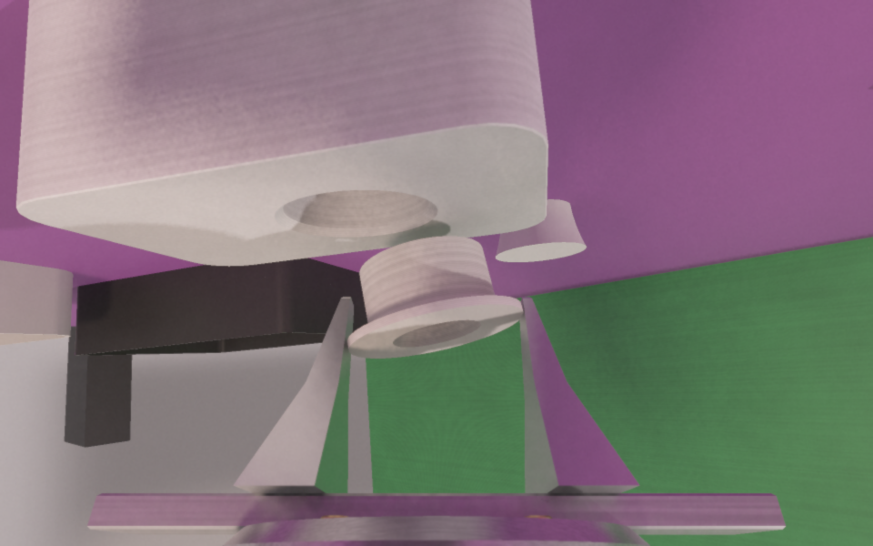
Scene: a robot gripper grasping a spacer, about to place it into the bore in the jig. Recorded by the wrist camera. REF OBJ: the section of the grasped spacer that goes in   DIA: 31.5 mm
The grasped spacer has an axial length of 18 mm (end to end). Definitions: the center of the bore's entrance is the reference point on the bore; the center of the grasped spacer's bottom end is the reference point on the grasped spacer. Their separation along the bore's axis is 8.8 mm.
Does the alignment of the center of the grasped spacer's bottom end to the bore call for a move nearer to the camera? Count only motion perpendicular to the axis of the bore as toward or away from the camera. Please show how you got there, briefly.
Leading end at (421, 263), bore at (358, 217)
Gap along the axis ≈ 8.8 mm
Pushed straight in, it lands at (419, 229)
Its miss has a component of 16.3 px further from the camera
Scale that way ≈ 1.13 px/mm
Offset = 16.3 / 1.13 = 14.4 mm
Final answer: Yes
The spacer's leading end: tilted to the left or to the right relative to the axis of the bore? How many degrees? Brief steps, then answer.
Leading end at (421, 263)
10 mm back along its center line: (429, 301)
If it were straight, that would be at (424, 303)
The difference has a component of 4.9 px to the right
At about 4.04 px/mm, that's 4.9 / 4.04 = 1.2 mm
Its tail end leans asin(1.2 / 10) = 7° that way, so its leading end points to the left
Final answer: 7° left
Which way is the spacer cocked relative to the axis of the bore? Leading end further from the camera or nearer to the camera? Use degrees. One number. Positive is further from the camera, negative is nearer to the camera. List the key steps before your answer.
If it were straight, the spacer would be seen about 79° from end-on
It's seen about 70° from end-on
Its tail end leans 79 - 70 = 9° nearer to the camera, so its leading end points further from the camera
Final answer: 9
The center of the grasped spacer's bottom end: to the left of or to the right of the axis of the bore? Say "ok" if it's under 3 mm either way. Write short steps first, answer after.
Leading end at (421, 263), bore at (358, 217)
Gap along the axis ≈ 8.8 mm
Pushed straight in, it lands at (419, 229)
Its miss has a component of 59.7 px to the right
Scale that way ≈ 4.18 px/mm
Offset = 59.7 / 4.18 = 14.3 mm
Final answer: Right
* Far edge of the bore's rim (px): (363, 234)
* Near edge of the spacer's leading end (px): (422, 238)
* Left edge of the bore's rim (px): (285, 221)
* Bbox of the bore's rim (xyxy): [283, 193, 429, 235]
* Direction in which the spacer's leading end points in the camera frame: [-0.21, -0.92, 0.33]
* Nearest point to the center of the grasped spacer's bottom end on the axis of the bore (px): (360, 255)
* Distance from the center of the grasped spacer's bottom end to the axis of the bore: 20.3 mm
